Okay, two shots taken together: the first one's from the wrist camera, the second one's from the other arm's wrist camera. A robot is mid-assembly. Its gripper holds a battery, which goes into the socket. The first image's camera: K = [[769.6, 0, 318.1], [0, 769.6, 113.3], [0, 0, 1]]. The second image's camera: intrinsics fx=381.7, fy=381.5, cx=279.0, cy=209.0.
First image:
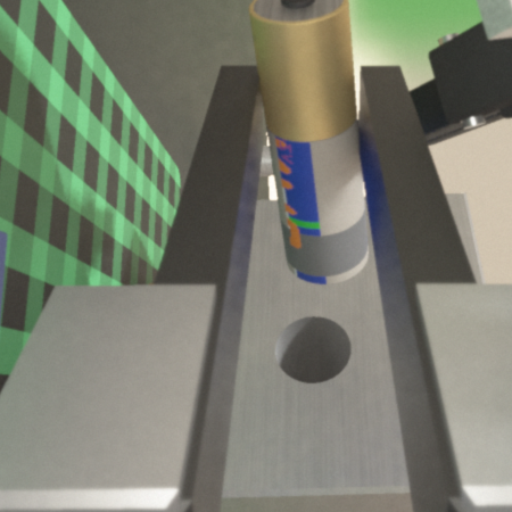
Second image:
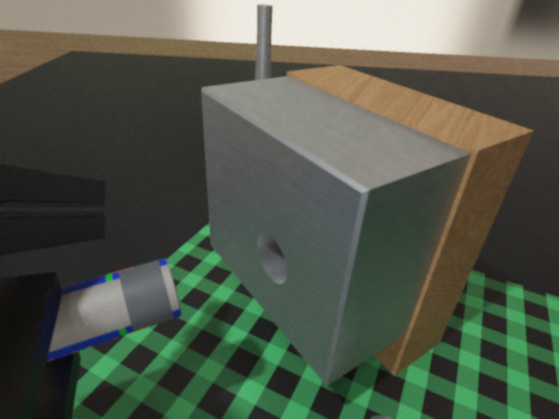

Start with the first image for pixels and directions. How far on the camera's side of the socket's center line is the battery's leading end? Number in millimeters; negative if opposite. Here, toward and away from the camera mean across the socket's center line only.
0

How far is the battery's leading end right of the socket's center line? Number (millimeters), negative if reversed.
5

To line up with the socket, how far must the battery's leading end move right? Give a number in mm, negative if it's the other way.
-5

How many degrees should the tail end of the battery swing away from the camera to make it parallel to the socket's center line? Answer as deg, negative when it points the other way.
-9.3

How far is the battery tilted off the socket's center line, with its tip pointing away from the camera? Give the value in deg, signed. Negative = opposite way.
-9.3

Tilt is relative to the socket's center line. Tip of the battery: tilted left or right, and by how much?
Right by 2.6°
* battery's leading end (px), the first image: (327, 256)
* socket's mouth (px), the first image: (313, 348)
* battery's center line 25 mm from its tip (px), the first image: (318, 176)
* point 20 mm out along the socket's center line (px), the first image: (310, 307)
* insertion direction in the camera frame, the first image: [0.04, 0.76, 0.65]
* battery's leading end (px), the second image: (173, 286)
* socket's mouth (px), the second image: (271, 258)
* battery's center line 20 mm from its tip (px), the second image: (113, 305)
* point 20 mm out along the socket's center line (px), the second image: (227, 276)
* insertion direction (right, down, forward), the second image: [0.82, -0.28, 0.50]
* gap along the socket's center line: 41 mm
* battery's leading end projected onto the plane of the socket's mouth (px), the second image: (271, 248)
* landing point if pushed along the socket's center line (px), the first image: (331, 347)

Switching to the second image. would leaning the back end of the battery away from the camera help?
no

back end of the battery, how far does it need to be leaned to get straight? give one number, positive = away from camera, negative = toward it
-8.6°
